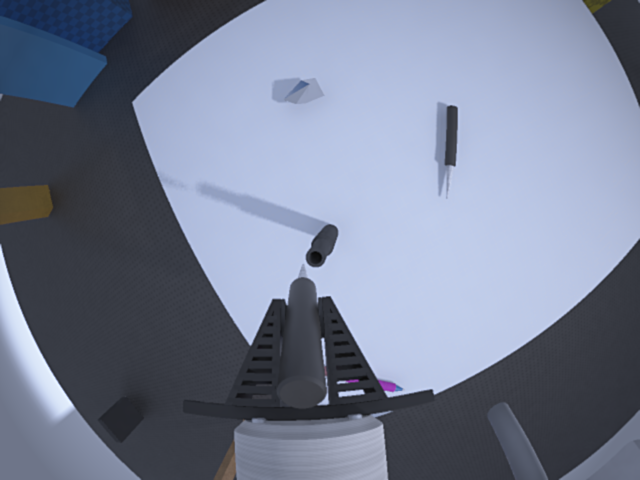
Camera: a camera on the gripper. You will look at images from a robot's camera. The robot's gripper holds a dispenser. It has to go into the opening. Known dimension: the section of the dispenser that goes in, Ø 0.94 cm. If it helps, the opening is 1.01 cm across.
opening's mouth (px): [315, 257]
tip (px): [303, 265]
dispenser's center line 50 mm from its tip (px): [302, 295]
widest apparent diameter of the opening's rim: 14 px
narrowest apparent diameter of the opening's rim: 13 px
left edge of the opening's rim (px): [308, 257]
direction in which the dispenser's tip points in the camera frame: [-0.05, -0.23, 0.97]
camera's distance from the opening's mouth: 19.1 cm
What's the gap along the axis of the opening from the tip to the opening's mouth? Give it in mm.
Can't tell exactly at this size: probably 5 to 25 mm. A closer look would help.
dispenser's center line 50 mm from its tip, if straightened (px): [286, 289]
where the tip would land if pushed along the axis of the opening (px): [305, 261]
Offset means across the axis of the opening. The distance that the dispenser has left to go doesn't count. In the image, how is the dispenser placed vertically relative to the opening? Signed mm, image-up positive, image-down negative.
-3 mm
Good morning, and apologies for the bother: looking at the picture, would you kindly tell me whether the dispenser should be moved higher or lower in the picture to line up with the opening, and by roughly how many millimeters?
Higher, by 3 mm
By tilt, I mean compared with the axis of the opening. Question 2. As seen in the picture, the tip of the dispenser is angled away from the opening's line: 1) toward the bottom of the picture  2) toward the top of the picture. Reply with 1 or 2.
2
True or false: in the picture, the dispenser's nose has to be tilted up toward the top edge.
False
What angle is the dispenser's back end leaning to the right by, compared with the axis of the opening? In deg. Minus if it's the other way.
10
